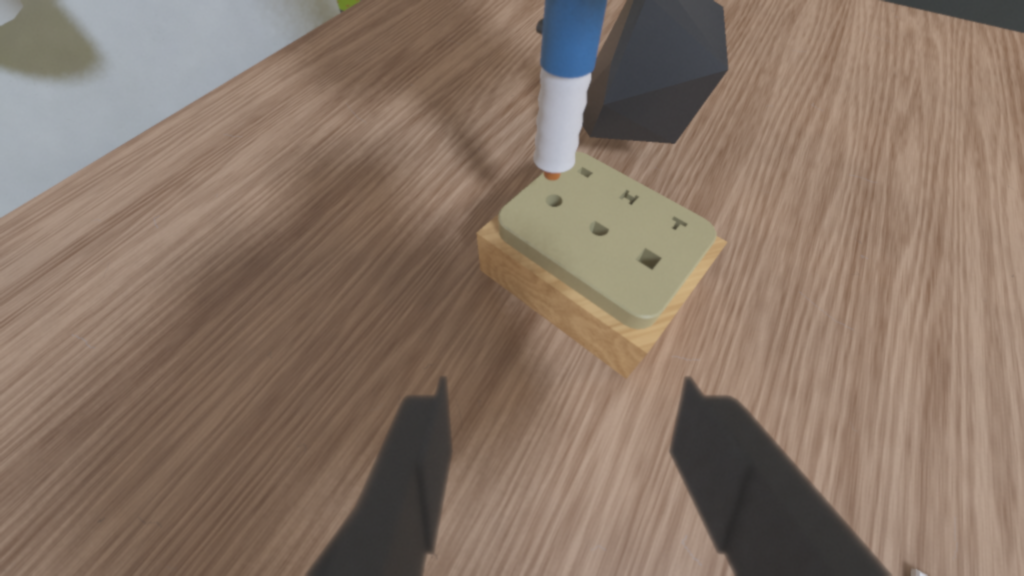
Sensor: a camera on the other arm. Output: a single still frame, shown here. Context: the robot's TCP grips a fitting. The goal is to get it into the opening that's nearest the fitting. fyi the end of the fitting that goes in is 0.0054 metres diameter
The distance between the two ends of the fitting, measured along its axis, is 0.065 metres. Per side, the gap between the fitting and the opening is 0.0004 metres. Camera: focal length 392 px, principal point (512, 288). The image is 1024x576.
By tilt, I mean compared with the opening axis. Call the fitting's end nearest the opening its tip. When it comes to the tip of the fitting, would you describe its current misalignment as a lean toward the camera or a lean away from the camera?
Toward
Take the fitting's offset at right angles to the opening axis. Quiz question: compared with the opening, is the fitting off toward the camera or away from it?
Toward it
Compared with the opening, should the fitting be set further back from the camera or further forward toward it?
Further back
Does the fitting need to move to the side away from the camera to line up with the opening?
Yes
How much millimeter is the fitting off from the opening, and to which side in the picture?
1.9 mm to the left
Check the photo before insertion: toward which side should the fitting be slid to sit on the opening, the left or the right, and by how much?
The right, 1.9 mm
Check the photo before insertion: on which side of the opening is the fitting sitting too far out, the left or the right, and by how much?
The left, 1.9 mm
